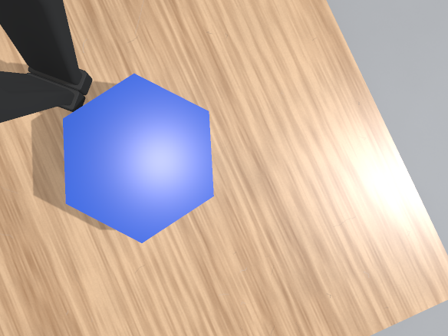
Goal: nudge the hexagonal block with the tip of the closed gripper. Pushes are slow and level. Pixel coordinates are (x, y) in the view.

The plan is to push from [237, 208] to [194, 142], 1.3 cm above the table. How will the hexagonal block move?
It slides, and turns counterclockwise by about 25° (seen from above).
